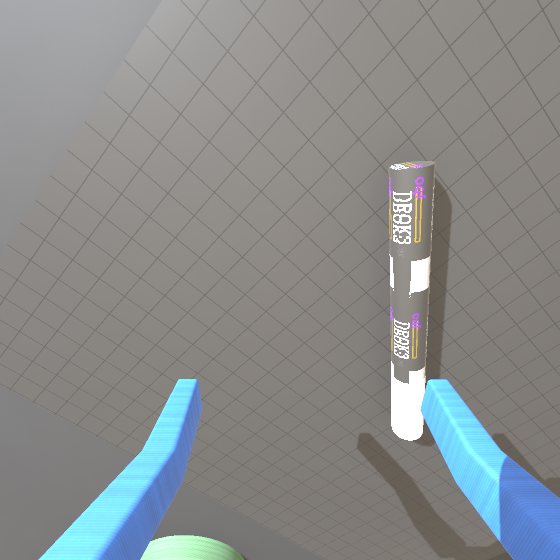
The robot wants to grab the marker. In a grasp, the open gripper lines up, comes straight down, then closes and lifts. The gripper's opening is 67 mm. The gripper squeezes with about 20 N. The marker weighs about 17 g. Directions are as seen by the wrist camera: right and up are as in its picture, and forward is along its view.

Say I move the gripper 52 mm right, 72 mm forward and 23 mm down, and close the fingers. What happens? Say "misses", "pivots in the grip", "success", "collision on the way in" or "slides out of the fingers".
success
